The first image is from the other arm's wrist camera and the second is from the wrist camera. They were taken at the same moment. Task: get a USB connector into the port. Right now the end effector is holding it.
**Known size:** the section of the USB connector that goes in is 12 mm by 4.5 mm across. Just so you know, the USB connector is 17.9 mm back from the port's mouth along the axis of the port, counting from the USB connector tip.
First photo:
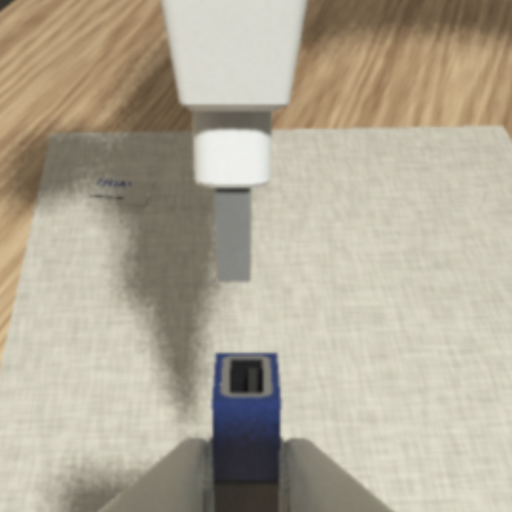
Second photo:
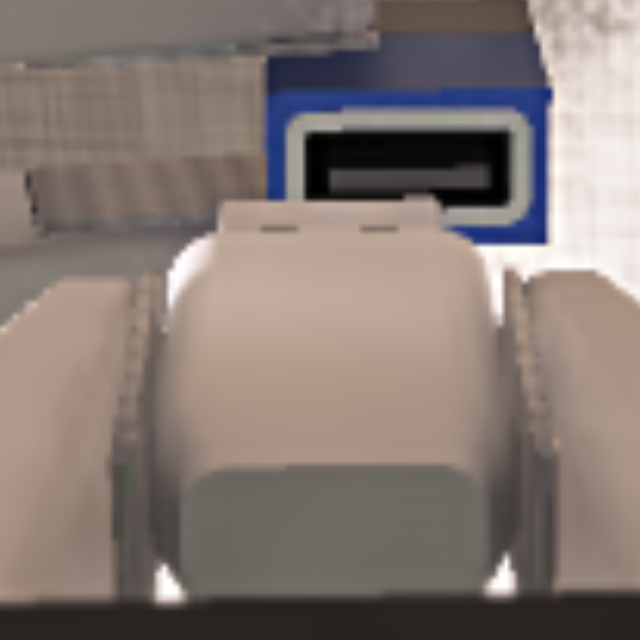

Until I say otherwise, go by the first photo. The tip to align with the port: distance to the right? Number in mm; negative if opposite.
2
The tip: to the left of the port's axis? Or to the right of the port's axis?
Left
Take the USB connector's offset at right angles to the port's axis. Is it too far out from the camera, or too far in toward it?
Too far in toward the camera, 5 mm.
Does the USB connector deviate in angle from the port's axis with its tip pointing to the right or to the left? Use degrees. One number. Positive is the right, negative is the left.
0
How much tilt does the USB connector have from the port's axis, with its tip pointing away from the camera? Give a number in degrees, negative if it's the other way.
0
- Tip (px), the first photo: (234, 267)
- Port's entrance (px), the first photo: (246, 375)
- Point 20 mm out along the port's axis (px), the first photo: (246, 241)
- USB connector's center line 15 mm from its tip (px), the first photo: (233, 149)
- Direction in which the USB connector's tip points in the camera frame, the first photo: [0.00, 0.86, 0.51]
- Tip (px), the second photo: (329, 238)
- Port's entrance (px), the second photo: (408, 169)
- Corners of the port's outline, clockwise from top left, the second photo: (304, 130), (511, 126), (511, 207), (306, 211)
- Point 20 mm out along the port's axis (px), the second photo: (420, 279)
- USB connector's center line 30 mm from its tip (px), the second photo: (333, 455)
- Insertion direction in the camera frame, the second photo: [-0.02, -0.39, 0.92]
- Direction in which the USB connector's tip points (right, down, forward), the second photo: [-0.02, -0.39, 0.92]
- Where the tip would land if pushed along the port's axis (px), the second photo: (327, 144)
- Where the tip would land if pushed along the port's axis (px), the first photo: (235, 389)
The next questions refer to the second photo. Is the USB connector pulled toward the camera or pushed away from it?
pulled
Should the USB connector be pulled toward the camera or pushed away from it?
pushed
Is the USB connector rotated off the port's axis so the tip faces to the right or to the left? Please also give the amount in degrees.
0°
